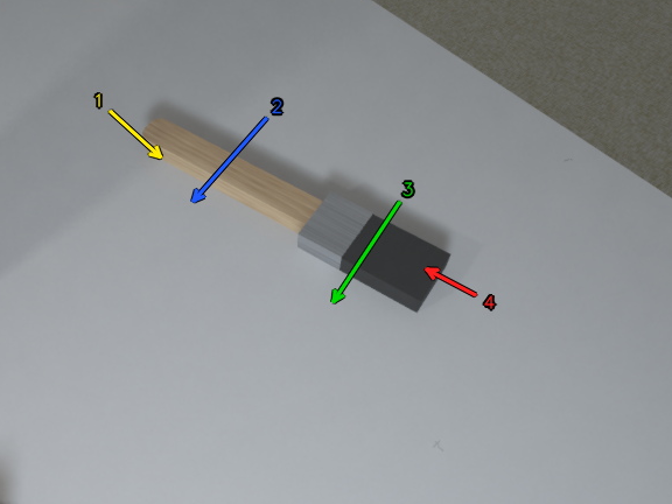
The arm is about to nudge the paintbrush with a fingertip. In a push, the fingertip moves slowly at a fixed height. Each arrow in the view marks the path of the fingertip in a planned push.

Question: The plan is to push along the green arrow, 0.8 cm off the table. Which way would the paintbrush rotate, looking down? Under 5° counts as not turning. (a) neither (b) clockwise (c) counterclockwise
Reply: b

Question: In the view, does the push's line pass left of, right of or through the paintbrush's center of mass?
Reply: Right of it

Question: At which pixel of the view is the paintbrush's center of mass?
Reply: (300, 212)

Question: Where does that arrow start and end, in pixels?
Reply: From (399, 202) to (333, 301)
